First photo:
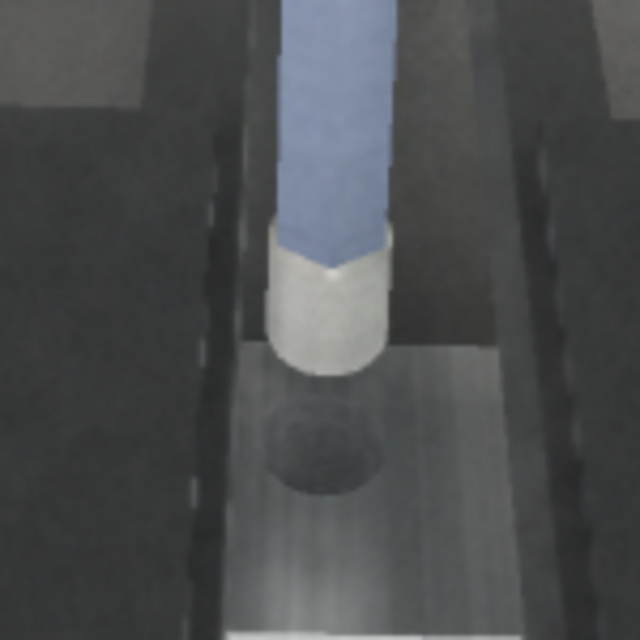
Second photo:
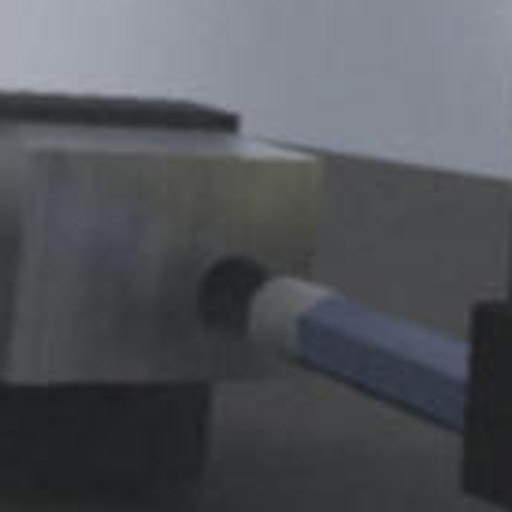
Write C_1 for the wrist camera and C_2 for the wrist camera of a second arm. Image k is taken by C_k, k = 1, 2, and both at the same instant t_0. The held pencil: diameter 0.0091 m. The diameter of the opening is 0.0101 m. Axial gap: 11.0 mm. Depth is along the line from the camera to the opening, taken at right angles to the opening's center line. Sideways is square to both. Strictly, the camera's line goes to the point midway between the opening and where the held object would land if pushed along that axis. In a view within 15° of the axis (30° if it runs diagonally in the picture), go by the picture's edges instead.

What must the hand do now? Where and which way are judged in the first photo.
It's lined up and straight, so push it straight in.
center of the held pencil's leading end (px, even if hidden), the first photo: x=326, y=338
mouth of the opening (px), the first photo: x=322, y=442
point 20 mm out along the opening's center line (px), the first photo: x=330, y=249
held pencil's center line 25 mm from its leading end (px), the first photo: x=335, y=77
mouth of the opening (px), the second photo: x=234, y=296
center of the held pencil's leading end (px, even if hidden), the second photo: x=277, y=314
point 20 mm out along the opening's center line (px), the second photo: x=315, y=330
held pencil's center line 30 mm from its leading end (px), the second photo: x=412, y=369
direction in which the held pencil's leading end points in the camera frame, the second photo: [-0.49, 0.04, 0.87]
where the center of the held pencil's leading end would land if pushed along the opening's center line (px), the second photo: x=234, y=297
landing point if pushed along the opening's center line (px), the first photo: x=322, y=442
